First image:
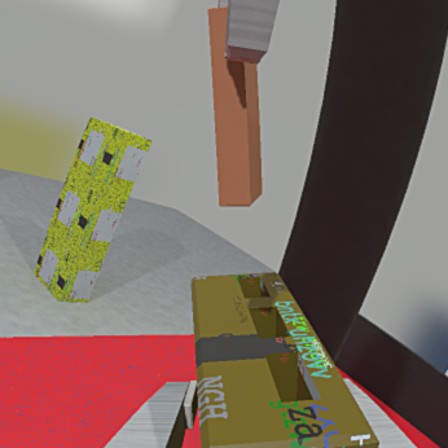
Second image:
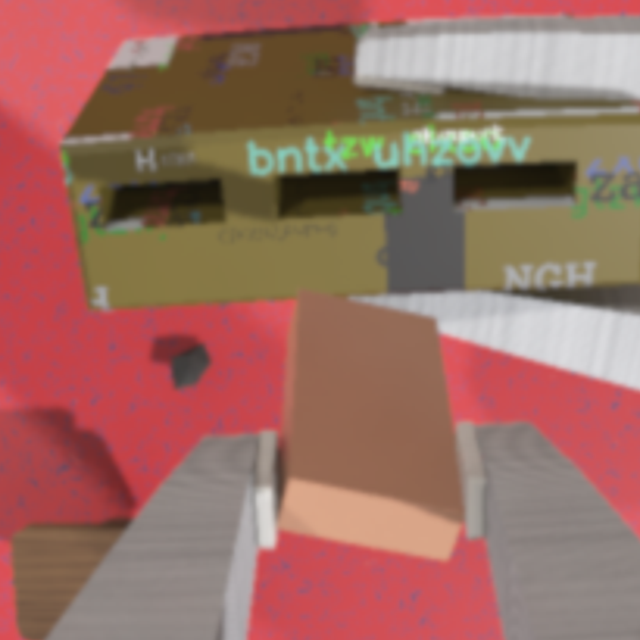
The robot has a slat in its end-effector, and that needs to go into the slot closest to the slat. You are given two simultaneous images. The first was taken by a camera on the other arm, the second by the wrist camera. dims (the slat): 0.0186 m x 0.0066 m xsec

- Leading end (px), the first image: (242, 199)
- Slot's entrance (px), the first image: (268, 321)
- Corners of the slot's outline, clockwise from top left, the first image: (248, 308), (275, 306), (291, 336), (259, 338)
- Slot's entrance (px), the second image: (338, 193)
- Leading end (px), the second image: (362, 323)
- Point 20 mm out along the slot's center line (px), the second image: (339, 248)
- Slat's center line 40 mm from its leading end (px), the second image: (370, 511)
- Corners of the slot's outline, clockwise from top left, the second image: (272, 174), (400, 167), (402, 213), (276, 219)
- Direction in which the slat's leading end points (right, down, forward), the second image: [0.08, -0.51, 0.86]
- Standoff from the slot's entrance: 31.2 mm
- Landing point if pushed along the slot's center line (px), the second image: (357, 228)
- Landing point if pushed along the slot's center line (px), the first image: (246, 327)
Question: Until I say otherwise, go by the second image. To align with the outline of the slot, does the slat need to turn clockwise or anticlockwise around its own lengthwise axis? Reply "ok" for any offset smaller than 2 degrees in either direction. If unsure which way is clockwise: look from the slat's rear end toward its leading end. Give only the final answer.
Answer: Anticlockwise
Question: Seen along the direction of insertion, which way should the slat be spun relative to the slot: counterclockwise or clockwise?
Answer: It should be spun counterclockwise.
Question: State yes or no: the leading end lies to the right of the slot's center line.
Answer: Yes
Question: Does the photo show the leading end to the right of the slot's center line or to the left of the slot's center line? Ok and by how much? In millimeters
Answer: Right, 2.7 mm
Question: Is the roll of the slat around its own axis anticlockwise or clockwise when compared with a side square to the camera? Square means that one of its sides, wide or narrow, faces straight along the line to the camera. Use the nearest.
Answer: Clockwise
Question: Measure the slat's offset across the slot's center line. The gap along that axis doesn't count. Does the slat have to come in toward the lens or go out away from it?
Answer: in
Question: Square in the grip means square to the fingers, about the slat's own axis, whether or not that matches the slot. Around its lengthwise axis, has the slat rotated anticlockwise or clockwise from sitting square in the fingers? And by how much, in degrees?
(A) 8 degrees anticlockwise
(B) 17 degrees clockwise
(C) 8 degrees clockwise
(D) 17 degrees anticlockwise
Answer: B
